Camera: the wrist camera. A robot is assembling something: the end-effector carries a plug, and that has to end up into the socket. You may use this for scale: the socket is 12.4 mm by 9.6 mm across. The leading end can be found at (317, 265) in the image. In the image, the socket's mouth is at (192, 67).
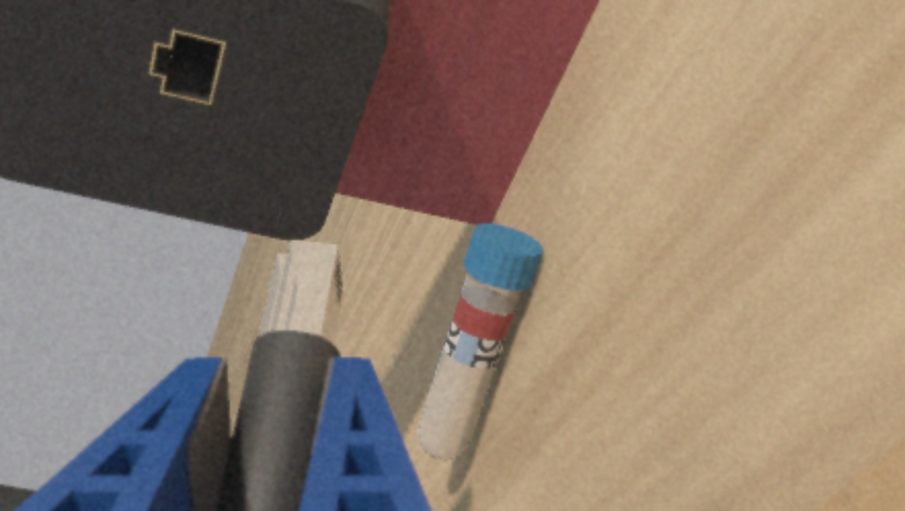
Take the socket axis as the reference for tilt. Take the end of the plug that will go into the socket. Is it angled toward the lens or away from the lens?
Toward the lens

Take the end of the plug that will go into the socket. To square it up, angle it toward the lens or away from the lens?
Away from the lens

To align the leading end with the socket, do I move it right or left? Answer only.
left

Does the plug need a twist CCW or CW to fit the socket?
It needs a 17° twist CW.

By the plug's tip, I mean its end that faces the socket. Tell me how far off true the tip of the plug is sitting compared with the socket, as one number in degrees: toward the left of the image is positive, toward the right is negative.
-4°
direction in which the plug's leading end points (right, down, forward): [0.12, -0.82, 0.56]

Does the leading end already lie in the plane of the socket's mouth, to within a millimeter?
no
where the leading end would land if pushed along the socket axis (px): (336, 90)
